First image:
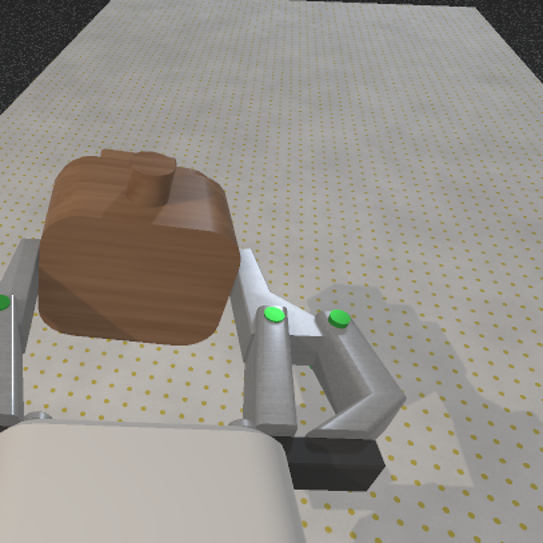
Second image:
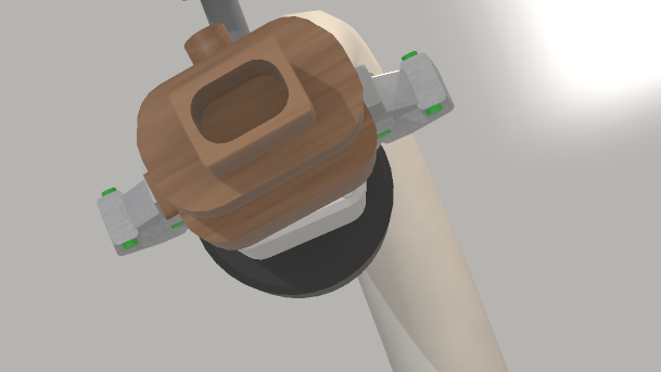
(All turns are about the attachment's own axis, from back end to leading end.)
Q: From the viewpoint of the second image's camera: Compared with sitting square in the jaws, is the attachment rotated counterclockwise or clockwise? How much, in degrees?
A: Counterclockwise, 5°

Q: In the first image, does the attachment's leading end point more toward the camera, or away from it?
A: Away
